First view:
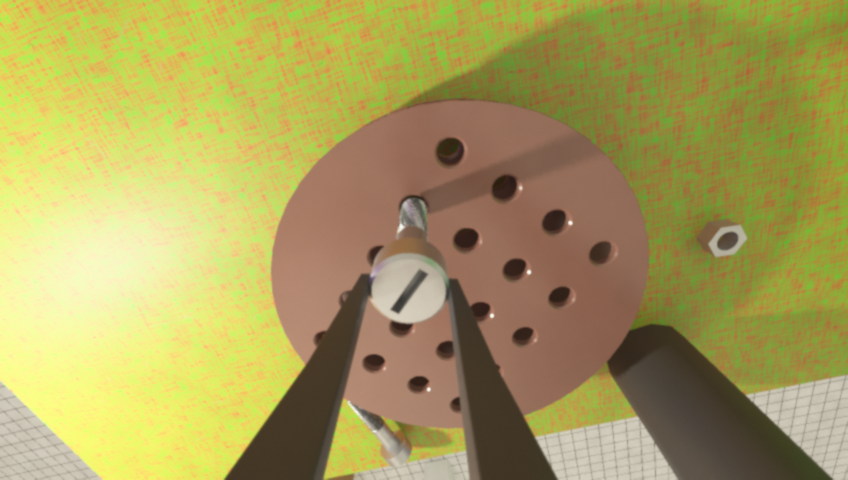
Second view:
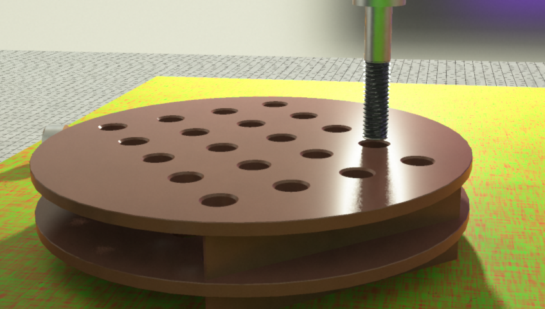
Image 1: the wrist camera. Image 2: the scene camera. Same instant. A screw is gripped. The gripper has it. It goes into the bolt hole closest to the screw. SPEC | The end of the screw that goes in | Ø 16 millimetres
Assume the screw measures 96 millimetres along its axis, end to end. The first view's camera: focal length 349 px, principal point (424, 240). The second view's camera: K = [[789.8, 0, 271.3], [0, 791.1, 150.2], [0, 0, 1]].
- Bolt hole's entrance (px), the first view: (414, 208)
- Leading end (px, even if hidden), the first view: (413, 209)
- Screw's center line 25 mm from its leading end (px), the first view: (413, 224)
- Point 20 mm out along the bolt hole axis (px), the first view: (413, 219)
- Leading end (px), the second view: (375, 137)
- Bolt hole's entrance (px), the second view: (374, 143)
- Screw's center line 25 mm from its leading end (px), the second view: (376, 97)
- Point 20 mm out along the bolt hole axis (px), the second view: (375, 111)
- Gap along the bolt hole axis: 3.8 mm
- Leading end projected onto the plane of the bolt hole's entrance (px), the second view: (375, 143)
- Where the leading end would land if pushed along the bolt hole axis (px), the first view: (414, 207)
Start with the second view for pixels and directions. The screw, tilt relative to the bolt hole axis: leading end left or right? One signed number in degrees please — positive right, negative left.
0
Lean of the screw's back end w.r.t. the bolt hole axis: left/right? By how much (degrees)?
0°
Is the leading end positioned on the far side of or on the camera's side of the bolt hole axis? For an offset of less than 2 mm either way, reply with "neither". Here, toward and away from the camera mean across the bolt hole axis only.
neither
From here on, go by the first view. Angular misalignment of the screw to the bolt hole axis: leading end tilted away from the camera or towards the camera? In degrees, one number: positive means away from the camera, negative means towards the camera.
0
